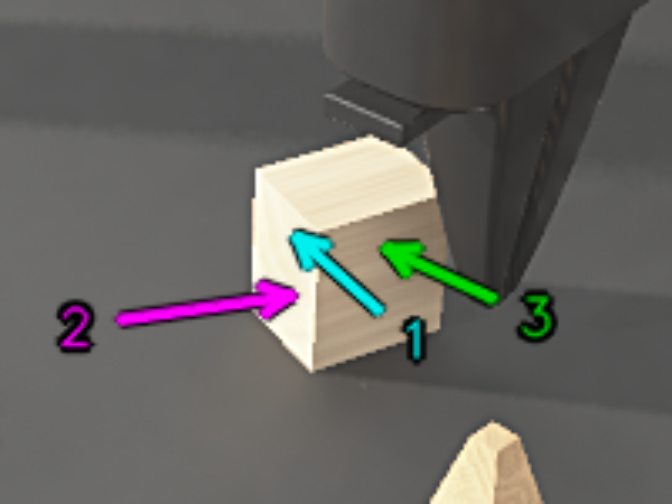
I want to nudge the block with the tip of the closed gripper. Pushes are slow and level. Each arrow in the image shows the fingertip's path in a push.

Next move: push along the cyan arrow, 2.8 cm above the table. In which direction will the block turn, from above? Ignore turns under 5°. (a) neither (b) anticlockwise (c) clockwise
c
